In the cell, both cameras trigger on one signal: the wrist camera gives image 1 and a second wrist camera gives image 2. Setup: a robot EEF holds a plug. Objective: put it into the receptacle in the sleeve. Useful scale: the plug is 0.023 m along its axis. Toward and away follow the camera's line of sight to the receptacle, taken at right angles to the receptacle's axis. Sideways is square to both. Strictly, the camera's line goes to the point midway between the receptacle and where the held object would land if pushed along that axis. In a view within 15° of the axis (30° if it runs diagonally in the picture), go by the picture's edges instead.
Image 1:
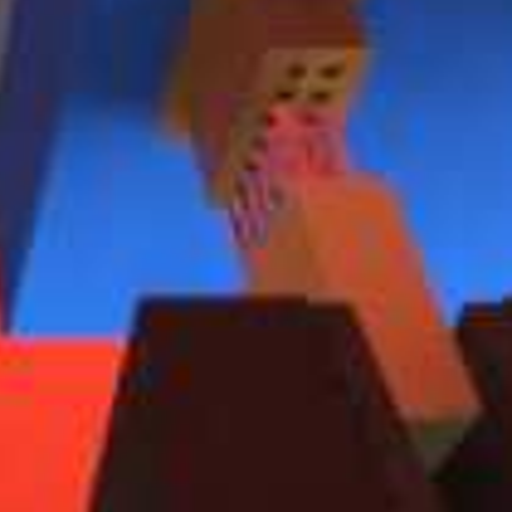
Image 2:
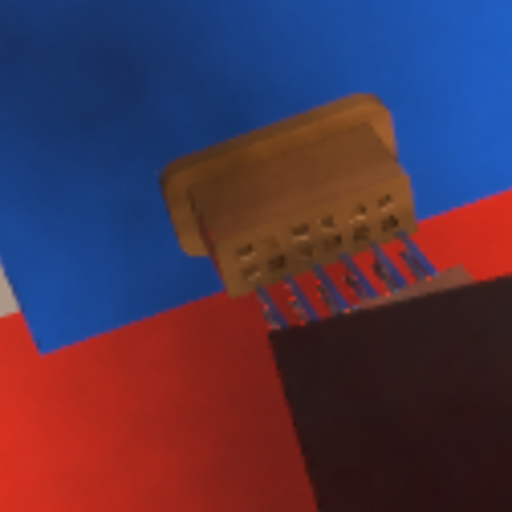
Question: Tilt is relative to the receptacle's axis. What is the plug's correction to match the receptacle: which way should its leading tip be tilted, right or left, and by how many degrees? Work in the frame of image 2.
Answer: Right, 3 degrees

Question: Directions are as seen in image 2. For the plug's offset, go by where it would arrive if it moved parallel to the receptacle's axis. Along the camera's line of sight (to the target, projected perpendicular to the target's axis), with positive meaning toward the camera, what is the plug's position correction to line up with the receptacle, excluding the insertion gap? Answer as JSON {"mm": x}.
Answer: {"mm": 2}
